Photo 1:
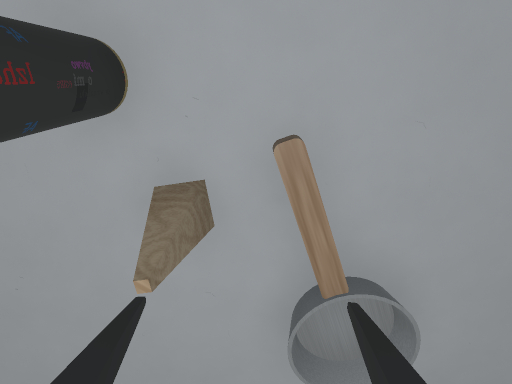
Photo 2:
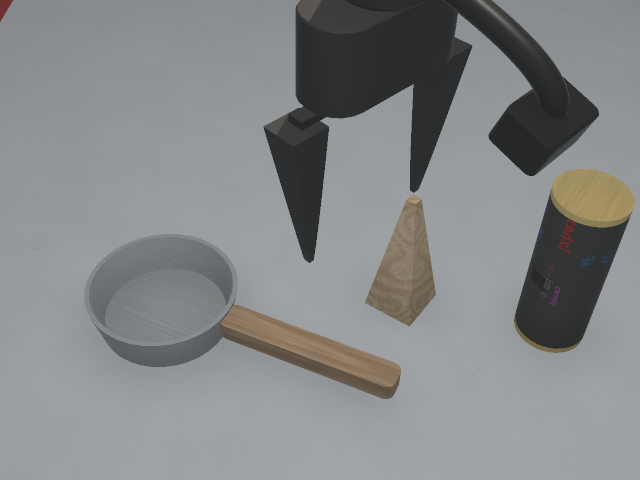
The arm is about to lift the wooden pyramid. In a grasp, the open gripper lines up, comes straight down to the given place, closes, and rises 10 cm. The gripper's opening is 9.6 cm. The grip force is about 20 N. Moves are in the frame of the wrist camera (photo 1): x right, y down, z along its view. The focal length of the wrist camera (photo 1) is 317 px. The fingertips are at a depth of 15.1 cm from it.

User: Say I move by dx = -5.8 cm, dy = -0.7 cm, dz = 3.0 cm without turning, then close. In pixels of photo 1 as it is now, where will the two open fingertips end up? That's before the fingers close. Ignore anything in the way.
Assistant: (61, 269) and (231, 274)

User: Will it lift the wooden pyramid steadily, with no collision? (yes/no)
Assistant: yes
